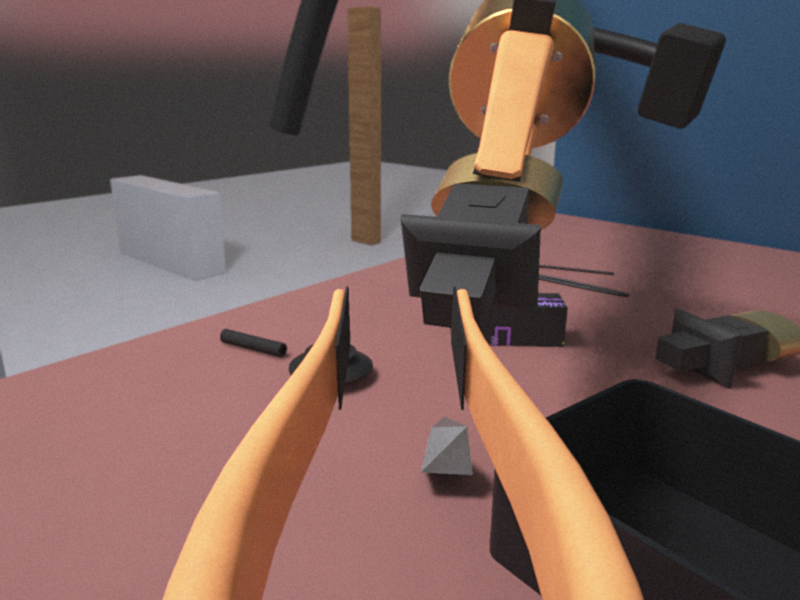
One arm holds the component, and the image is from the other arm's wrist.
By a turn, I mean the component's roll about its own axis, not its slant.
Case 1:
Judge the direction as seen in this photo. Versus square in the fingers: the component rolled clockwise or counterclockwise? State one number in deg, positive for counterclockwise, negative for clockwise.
9

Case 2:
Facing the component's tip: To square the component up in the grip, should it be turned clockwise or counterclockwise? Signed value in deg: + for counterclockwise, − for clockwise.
-9

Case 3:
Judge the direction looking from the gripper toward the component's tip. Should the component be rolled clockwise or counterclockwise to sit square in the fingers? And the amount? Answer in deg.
counterclockwise, 9 deg

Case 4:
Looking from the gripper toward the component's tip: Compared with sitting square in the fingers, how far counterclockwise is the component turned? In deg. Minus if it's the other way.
-9
